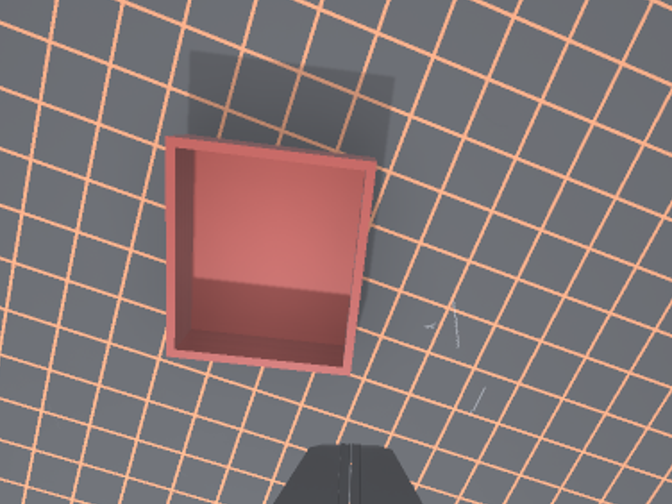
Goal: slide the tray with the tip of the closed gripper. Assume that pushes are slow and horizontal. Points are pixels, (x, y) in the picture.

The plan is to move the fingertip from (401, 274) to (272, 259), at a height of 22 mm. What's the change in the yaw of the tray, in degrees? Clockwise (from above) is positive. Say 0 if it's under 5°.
0
